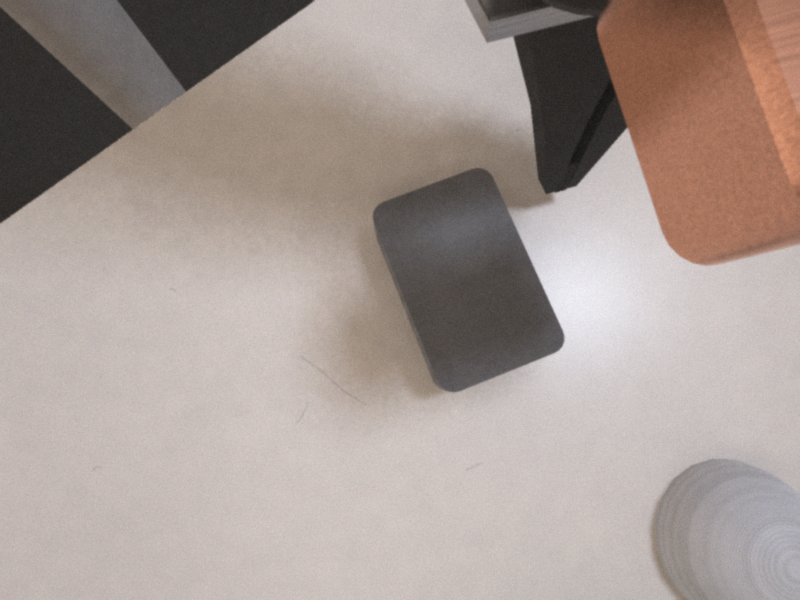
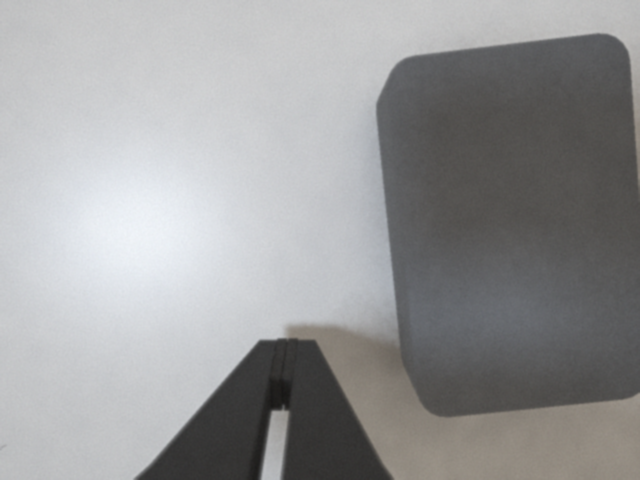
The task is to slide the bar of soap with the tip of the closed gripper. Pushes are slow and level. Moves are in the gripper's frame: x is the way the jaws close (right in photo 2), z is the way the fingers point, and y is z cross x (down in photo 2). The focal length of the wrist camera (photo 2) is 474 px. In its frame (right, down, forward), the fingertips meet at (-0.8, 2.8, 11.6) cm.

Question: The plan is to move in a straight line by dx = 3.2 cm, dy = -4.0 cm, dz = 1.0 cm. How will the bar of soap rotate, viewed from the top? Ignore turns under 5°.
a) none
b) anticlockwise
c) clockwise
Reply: c

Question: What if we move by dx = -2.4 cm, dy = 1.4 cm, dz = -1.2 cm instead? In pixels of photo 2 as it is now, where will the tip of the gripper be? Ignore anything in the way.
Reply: (183, 435)
